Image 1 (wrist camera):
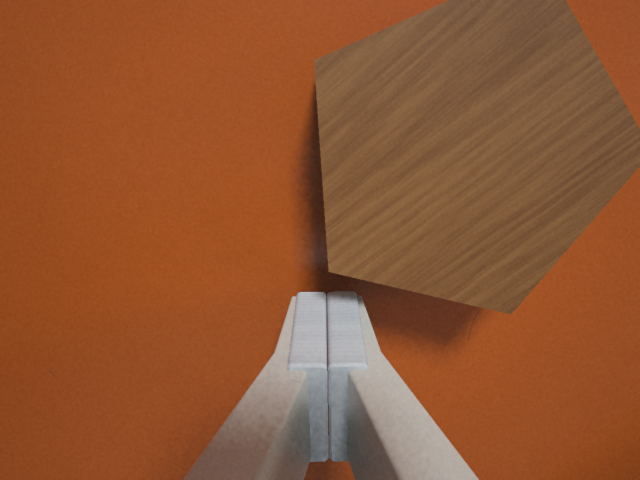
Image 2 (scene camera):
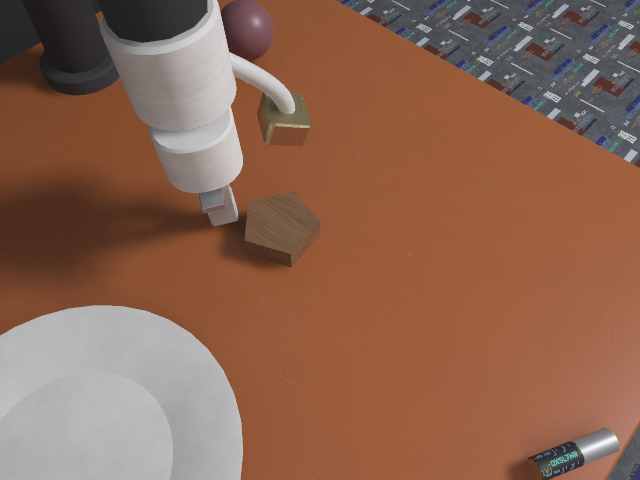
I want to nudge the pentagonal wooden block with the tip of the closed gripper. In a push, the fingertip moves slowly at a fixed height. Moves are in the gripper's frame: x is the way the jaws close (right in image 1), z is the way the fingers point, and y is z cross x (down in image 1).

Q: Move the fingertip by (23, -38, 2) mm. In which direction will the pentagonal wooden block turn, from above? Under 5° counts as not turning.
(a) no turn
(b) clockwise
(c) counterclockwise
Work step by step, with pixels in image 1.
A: The push goes from (327, 332) to (417, 198).
In image 1, it goes mostly up.
The center of mass is at (450, 158). Projected to the push's height, it's at (446, 157).
The push's line passes through the center of mass.
Pushing up, through the center of mass, slides it with almost no turn.
Answer: a
